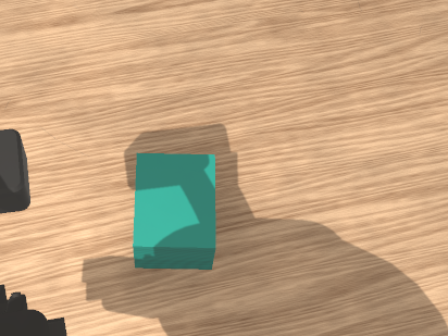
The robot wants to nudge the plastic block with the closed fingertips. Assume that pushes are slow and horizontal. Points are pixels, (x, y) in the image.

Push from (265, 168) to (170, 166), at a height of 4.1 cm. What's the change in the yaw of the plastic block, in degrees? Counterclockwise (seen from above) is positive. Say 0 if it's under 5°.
40
